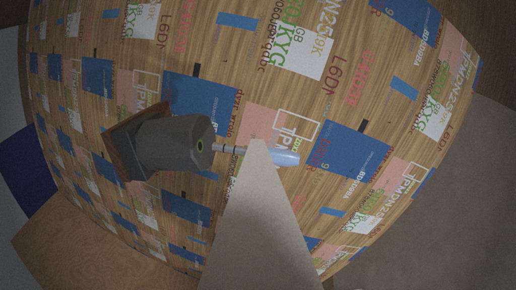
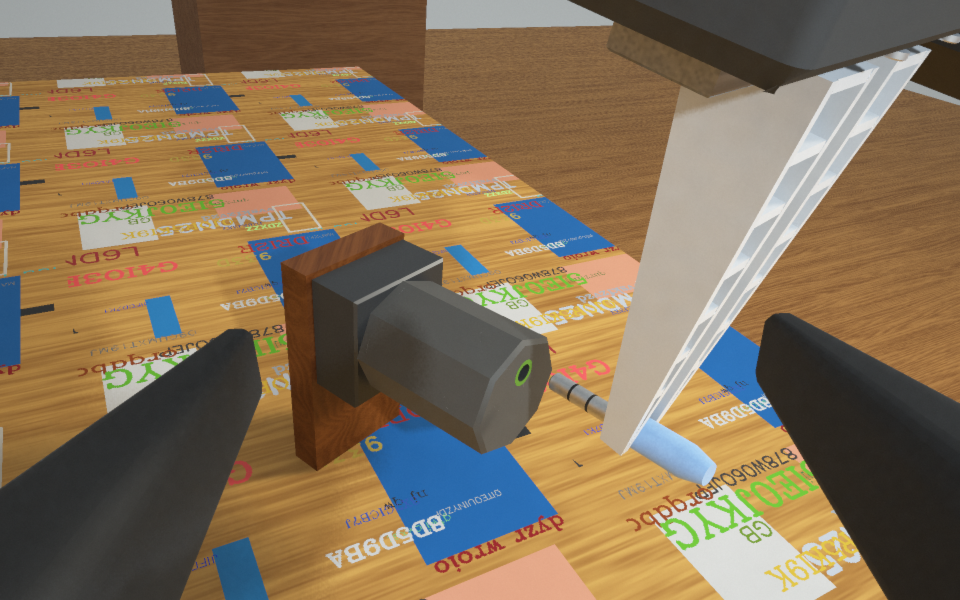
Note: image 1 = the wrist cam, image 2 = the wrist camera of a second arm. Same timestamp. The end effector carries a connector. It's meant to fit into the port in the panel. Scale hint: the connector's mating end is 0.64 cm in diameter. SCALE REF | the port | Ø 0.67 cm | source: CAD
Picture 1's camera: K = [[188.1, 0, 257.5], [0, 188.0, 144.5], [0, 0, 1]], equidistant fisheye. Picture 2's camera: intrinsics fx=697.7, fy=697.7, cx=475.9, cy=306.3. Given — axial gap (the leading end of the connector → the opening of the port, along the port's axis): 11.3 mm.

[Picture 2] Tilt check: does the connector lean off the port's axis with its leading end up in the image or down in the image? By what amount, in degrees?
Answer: 3° up
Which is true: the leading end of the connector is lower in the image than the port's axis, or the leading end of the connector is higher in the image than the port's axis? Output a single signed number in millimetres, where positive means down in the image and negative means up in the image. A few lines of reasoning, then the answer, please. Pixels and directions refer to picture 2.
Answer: Leading end at (553, 380), port at (523, 372)
Gap along the axis ≈ 11.3 mm
Pushed straight in, it lands at (525, 365)
Its miss has a component of 7.1 px up in the image
Scale that way ≈ 2.9 px/mm
Offset = 7.1 / 2.9 = 2.4 mm
Answer: -2.4
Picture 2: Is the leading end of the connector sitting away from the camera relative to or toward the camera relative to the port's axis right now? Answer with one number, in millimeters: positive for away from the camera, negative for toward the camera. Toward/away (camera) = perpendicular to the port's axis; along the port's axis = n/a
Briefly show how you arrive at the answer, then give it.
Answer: Picture 2: leading end at (553, 380), port at (523, 372)
Picture 1: leading end at (212, 146), port at (200, 146)
Let g be the gap along the axis, d the offset away from picture 2's camera, and s the offset downward in picture 2
s ≈ -2.5 mm
In picture 2 it looks 9.9 mm out along the axis: 0.91 g + 0.4 d = 9.9
In picture 1 it looks 0.5 mm across the axis (down is positive): -0.97 d + 0.24 s = 0.5
Solving: g = 11.4 mm, d = -1.1 mm
Answer: -1.1
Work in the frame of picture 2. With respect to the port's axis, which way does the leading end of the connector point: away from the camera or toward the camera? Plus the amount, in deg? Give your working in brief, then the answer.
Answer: If it were straight, the connector would be seen about 69° from end-on
It's seen about 59° from end-on
Its rear end leans 69 - 59 = 10° toward the camera, so its leading end points away from the camera
Answer: 10° away
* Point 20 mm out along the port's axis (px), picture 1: (225, 145)
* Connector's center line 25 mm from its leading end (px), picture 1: (246, 151)
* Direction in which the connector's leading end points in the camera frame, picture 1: [-0.97, -0.15, 0.17]
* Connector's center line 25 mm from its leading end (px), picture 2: (611, 415)
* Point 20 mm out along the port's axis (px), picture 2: (572, 398)
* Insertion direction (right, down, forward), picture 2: [-0.78, -0.38, 0.50]
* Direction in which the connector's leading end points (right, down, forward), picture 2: [-0.67, -0.38, 0.64]
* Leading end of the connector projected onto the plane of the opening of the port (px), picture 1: (198, 146)
